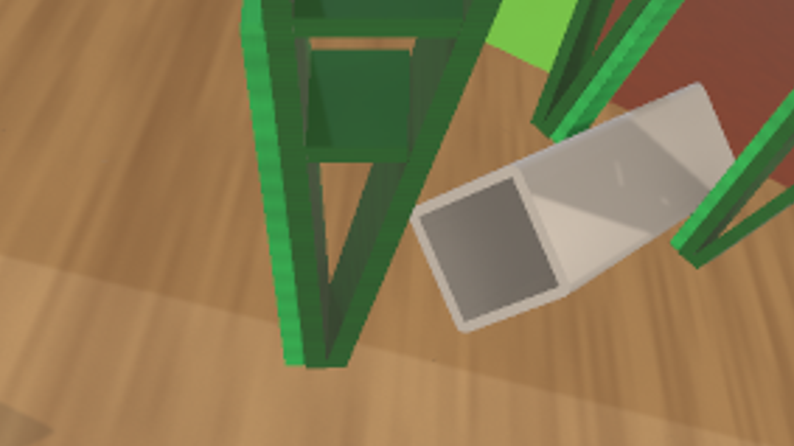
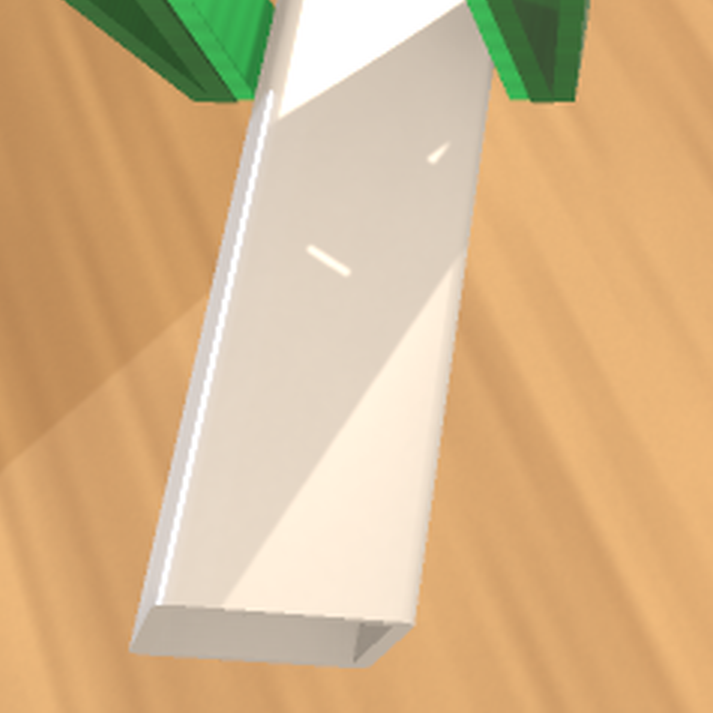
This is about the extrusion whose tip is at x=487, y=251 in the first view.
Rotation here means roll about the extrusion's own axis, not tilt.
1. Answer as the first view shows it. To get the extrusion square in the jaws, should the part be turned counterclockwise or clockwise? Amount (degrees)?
counterclockwise, 28°
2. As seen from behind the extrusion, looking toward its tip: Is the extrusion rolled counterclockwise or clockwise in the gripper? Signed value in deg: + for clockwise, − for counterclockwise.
-28
